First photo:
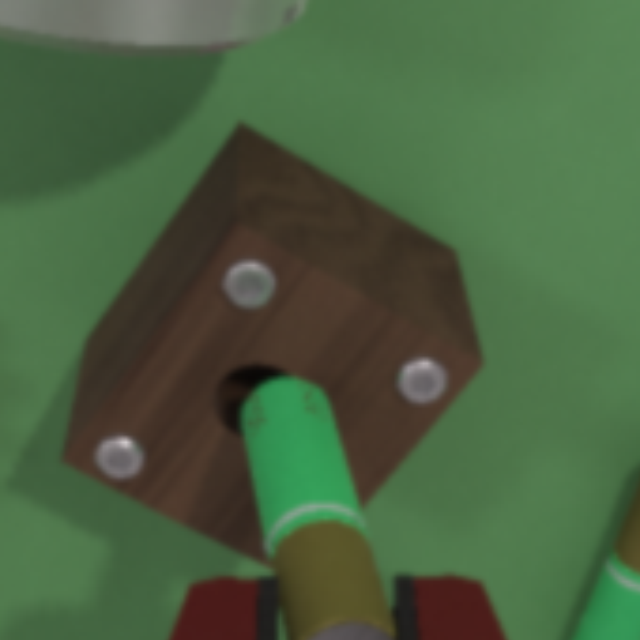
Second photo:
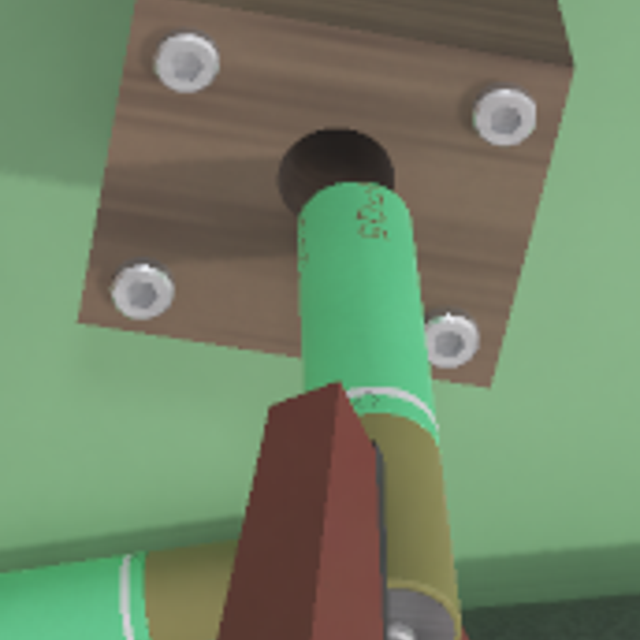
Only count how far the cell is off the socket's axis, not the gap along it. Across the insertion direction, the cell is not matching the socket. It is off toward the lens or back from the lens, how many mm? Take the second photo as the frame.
Back from the lens, 2.8 mm.
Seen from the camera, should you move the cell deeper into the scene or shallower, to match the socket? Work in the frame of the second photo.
Shallower
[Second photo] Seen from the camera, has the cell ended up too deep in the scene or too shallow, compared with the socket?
Too deep
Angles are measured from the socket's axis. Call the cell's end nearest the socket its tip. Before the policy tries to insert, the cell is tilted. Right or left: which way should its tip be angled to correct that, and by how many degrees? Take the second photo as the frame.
Right, 2 degrees
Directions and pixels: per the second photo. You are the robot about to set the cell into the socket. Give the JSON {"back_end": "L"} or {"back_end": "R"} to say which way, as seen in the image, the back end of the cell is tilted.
{"back_end": "R"}
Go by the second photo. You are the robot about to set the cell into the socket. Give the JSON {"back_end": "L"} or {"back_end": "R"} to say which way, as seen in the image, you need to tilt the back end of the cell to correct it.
{"back_end": "L"}
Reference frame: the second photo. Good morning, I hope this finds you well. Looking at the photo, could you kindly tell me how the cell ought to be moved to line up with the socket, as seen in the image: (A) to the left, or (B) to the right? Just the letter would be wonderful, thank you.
A
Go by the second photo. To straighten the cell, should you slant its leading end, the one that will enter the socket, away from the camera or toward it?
away
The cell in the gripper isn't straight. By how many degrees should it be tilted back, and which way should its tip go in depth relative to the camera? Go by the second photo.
6°, tip away from the camera
